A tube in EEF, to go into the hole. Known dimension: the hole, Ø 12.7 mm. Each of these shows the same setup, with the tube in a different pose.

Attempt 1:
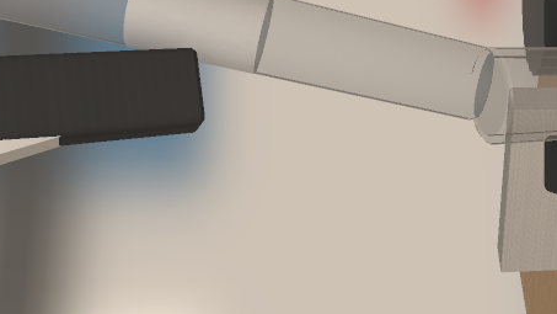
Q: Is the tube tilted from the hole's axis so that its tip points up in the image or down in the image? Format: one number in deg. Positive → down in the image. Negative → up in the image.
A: 14

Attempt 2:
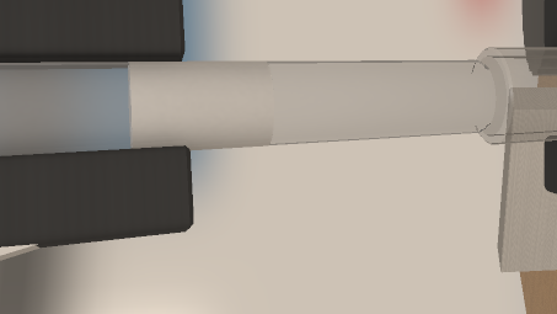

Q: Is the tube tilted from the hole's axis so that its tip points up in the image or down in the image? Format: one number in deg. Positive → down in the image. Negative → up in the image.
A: 0
